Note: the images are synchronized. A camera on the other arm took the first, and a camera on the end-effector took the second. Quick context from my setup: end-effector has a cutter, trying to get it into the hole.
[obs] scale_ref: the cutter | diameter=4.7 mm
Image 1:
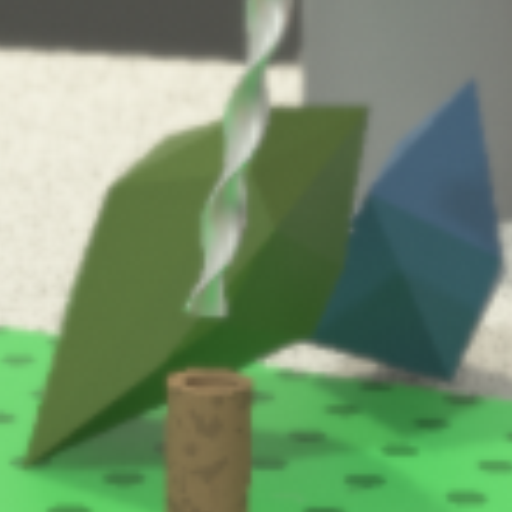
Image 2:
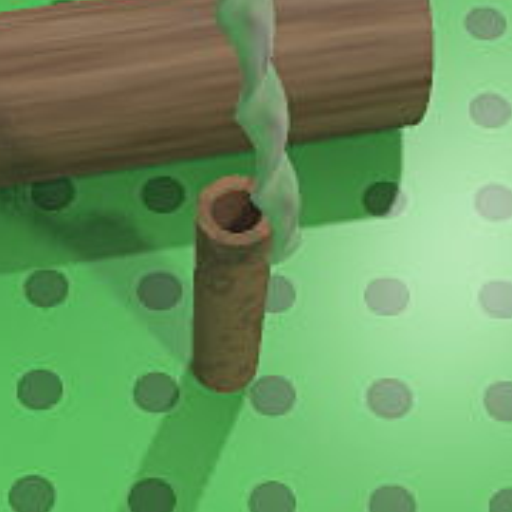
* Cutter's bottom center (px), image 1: [204, 313]
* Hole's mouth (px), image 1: [210, 381]
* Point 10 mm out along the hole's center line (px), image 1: [212, 287]
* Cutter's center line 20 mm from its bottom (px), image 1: [241, 135]
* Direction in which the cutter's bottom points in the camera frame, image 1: [-0.22, 0.94, 0.27]
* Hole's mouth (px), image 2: [236, 210]
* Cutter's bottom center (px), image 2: [284, 249]
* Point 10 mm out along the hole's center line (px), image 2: [241, 148]
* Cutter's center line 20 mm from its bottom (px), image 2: [262, 121]
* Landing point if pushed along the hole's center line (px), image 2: [280, 276]
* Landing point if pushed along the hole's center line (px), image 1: [203, 356]
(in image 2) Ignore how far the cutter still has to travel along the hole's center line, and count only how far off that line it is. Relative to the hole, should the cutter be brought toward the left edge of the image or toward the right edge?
It should be brought toward the left edge.
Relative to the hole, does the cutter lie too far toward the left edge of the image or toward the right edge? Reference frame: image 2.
It lies too far toward the right edge.
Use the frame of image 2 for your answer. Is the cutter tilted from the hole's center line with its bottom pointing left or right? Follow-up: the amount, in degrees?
10° right
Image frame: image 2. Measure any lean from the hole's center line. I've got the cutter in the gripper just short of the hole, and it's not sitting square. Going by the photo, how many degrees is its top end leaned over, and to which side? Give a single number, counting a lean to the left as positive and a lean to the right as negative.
10°
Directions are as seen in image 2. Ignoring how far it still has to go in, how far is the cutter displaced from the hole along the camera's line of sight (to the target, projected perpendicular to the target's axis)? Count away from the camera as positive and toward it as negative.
-7.8 mm
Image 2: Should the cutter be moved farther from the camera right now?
Yes
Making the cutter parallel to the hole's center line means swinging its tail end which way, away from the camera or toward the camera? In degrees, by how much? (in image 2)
3° away
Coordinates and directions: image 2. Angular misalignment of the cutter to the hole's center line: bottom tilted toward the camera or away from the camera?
Away
